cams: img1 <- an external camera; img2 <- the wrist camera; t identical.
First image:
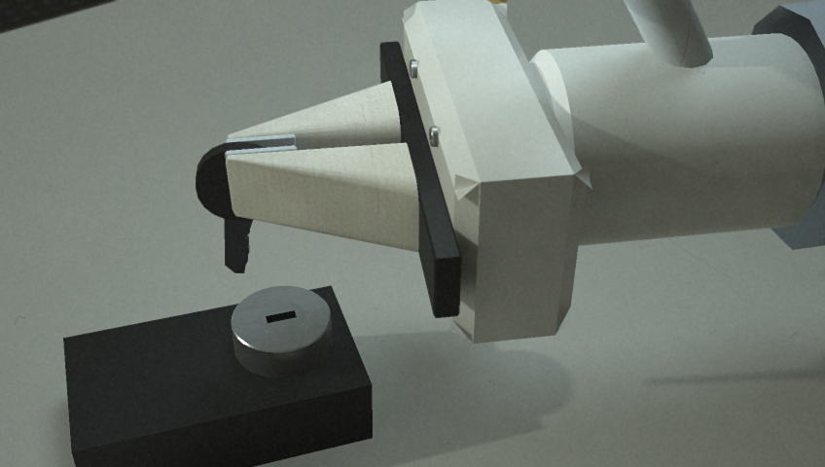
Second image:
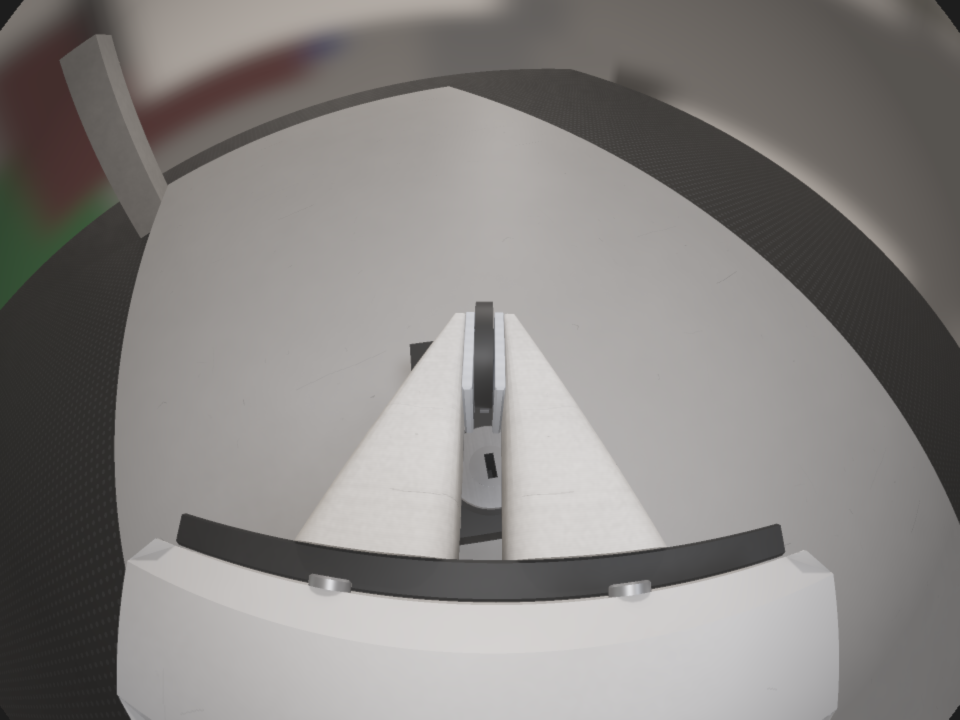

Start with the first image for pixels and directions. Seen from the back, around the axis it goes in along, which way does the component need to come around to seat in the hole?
Counterclockwise

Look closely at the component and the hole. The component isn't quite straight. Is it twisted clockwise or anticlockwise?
clockwise

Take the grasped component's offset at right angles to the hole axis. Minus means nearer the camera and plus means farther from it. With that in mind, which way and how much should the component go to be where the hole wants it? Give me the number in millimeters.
+2.0 mm

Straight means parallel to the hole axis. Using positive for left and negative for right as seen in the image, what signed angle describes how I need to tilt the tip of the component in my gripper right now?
-5°

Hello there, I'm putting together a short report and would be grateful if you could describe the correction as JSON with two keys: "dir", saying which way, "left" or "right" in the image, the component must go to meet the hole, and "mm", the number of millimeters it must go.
{"dir": "right", "mm": 10.2}

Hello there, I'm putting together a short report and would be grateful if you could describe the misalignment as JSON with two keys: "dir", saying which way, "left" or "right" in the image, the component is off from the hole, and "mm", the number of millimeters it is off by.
{"dir": "left", "mm": 10.2}

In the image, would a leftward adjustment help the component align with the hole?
No
